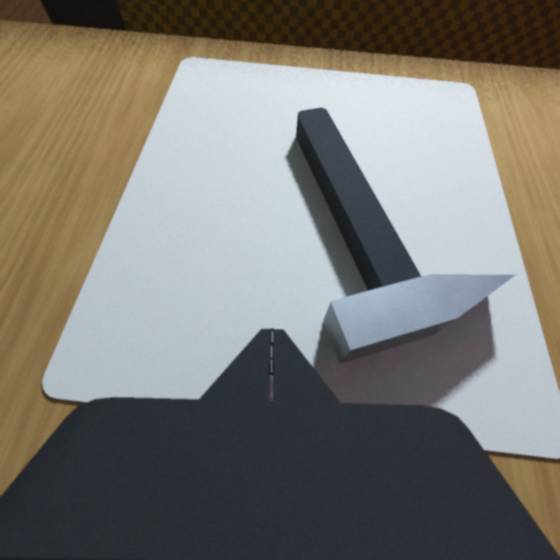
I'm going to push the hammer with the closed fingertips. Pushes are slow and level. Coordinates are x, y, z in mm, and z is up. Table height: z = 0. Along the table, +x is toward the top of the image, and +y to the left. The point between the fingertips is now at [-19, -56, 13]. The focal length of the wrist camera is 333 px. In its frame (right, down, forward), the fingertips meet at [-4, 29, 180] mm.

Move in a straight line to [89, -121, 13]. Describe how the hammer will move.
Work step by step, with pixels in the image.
The push goes from [272, 333] to [366, 186].
In the image, it goes mostly up.
The center of mass is at [399, 300].
The push's line passes left of the center of mass.
Pushing up, left of the center of mass, turns it clockwise.
Answer: It slides, and turns clockwise by about 35° (seen from above).

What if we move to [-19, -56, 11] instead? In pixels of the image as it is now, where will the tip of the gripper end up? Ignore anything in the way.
[272, 334]
